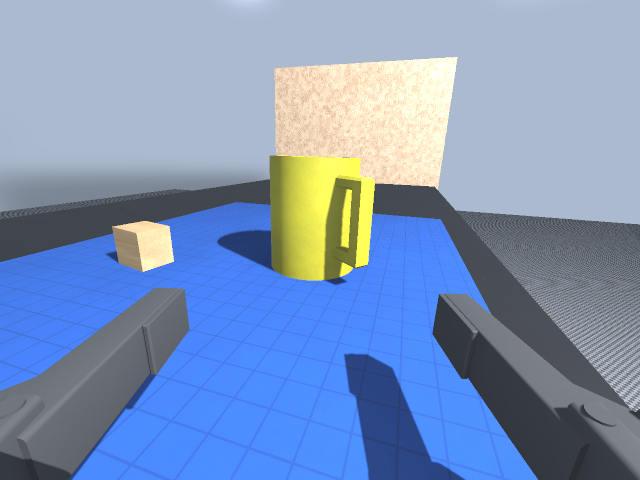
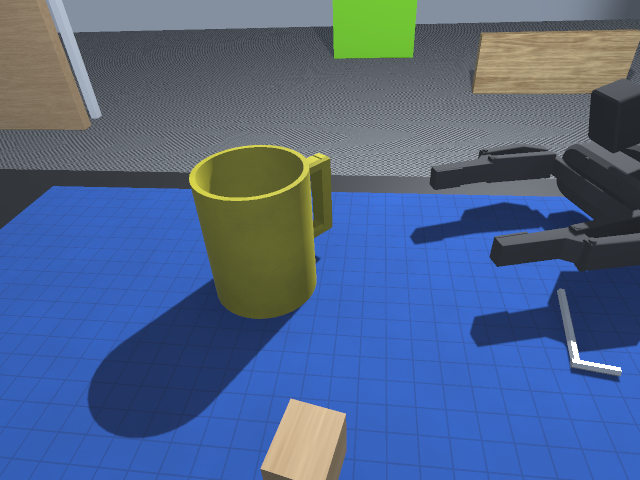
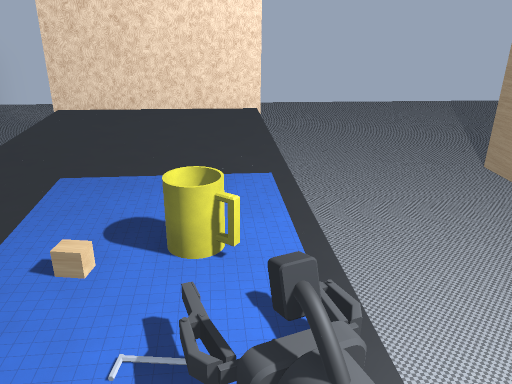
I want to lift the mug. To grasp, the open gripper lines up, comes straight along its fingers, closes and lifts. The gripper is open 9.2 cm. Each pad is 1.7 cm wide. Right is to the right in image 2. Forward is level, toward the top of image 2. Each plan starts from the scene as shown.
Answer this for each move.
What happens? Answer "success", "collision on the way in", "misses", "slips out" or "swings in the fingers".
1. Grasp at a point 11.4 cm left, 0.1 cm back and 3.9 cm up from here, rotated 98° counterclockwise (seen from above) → collision on the way in
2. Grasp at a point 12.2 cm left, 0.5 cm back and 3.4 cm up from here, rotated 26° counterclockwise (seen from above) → success
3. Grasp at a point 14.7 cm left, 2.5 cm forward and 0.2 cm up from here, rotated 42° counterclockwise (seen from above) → collision on the way in
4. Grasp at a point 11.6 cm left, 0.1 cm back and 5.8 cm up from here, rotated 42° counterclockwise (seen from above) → misses
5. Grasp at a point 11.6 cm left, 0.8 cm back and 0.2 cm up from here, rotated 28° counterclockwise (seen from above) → success
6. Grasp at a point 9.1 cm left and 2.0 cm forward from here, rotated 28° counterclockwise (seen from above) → misses
